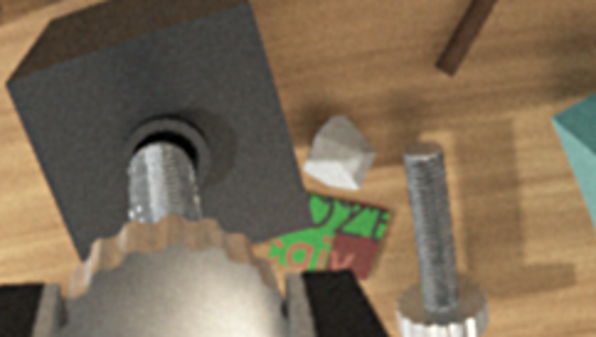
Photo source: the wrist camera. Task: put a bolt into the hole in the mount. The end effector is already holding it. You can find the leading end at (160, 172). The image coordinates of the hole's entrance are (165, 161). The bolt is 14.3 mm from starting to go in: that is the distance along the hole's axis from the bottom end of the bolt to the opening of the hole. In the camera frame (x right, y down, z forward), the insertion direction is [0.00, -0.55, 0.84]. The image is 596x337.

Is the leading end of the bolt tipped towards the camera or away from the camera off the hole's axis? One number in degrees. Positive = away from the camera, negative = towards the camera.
0
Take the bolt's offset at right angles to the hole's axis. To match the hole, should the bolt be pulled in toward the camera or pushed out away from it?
Pushed out
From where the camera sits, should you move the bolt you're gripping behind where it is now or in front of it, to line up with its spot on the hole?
Behind
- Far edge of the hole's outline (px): (164, 192)
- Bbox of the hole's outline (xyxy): [131, 129, 199, 192]
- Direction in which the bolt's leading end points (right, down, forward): [-0.05, -0.55, 0.83]
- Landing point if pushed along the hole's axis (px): (162, 146)
